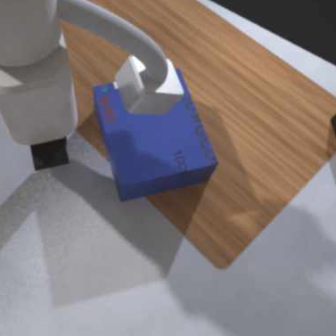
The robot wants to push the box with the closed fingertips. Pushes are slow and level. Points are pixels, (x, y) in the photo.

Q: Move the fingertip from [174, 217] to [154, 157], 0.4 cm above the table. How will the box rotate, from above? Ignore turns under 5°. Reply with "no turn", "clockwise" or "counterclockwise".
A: no turn
